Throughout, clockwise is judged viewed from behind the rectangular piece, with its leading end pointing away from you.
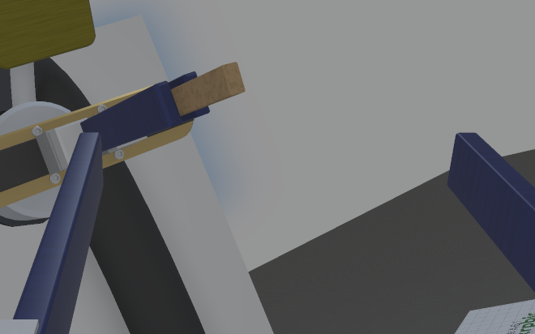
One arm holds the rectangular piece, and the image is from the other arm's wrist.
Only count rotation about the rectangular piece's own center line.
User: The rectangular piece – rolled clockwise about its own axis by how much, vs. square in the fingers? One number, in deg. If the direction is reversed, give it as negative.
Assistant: -4
